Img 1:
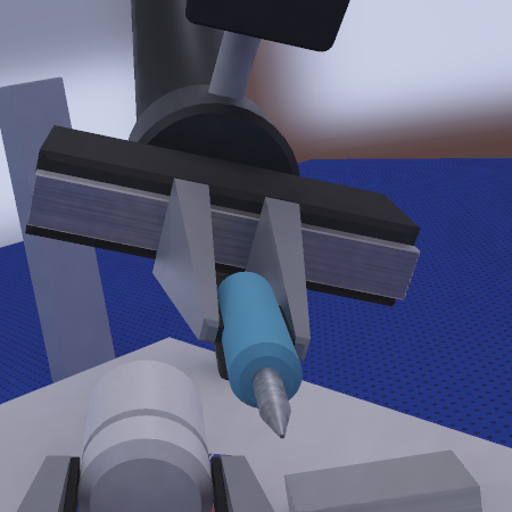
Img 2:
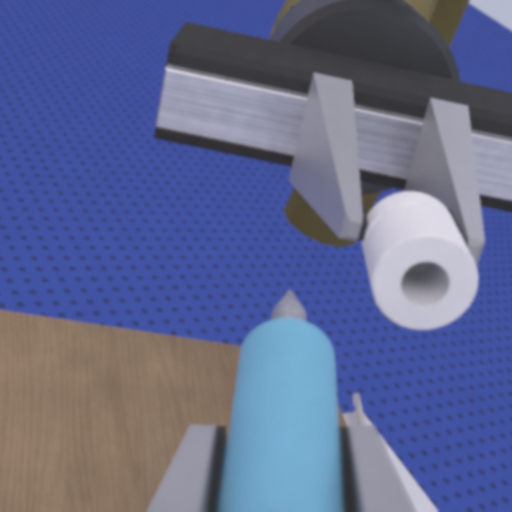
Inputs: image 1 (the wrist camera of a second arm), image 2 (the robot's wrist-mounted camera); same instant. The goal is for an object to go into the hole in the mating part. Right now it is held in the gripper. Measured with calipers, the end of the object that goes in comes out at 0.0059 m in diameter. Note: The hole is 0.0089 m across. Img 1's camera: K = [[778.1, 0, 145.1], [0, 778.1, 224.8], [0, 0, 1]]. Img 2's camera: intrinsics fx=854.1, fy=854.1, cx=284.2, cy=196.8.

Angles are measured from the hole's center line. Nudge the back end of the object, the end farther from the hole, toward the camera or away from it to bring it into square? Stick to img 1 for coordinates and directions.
Toward the camera

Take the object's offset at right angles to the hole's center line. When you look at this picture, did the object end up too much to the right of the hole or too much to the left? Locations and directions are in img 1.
right

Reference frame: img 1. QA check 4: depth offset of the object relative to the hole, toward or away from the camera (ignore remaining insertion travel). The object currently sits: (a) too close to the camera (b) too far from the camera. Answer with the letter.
b
